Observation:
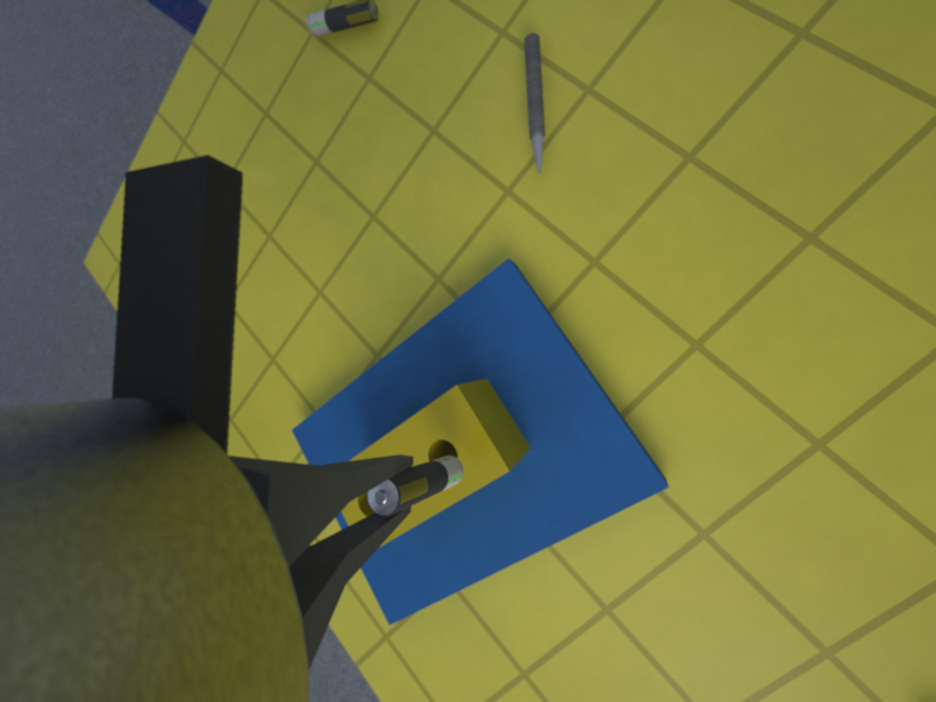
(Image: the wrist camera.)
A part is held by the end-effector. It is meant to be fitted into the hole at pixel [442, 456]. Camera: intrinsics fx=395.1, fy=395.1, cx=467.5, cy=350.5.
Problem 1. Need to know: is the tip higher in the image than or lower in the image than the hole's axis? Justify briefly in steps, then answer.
Tip at (451, 470), hole at (442, 456)
Gap along the axis ≈ 11.1 mm
Pushed straight in, it lands at (462, 462)
Its miss has a component of 4.1 px down in the image
Scale that way ≈ 2.52 px/mm
Offset = 4.1 / 2.52 = 1.6 mm
=> lower

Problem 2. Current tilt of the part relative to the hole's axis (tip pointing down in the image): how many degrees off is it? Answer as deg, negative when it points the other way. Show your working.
Tip at (451, 470)
30 mm back along its center line: (409, 486)
If it were straight, that would be at (409, 499)
The difference has a component of 12.7 px up in the image
At about 3.38 px/mm, that's 12.7 / 3.38 = 3.8 mm
Its tail end leans asin(3.8 / 30) = 7° that way, so its tip points down in the image
=> +7

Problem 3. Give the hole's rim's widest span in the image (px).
34

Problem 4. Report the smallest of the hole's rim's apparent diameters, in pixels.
29

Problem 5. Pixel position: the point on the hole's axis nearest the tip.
(430, 463)

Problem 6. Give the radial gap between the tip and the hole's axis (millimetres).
8.6
